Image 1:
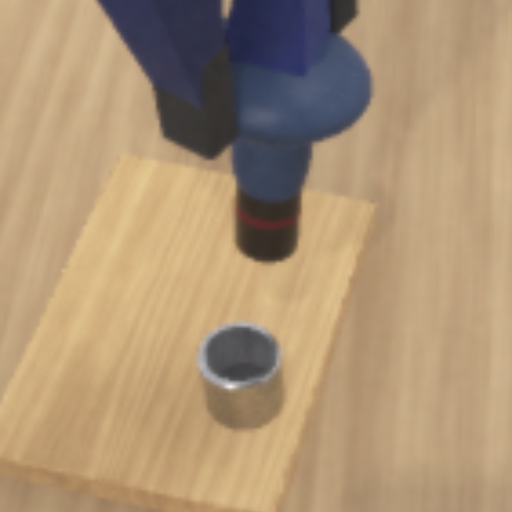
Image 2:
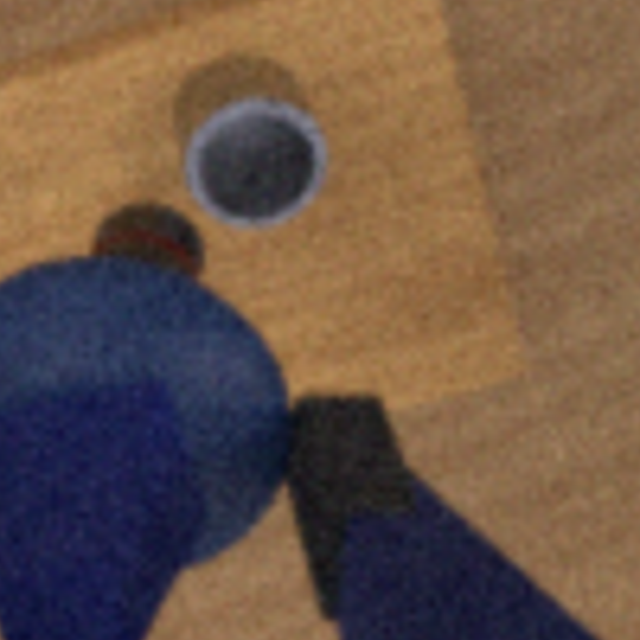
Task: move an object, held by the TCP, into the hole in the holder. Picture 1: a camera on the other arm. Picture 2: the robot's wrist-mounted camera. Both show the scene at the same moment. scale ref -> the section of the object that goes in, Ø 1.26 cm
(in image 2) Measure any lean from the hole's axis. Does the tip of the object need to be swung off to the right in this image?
No.
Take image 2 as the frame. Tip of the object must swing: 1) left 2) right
1
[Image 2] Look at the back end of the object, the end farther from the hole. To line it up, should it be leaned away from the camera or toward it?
Away
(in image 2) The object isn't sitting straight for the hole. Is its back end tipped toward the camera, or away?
Toward
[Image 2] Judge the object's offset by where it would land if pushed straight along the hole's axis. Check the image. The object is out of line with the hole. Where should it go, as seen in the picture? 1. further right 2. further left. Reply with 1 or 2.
1
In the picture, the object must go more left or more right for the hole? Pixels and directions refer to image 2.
More right
